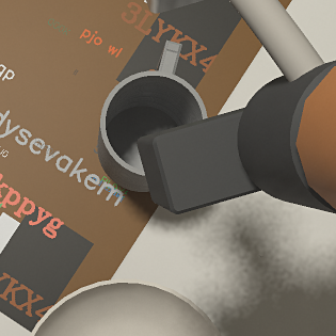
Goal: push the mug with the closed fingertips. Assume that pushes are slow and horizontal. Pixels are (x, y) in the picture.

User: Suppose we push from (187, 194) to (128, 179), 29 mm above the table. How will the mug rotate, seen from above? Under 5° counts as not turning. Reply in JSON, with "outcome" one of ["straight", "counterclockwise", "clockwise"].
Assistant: {"outcome": "clockwise"}
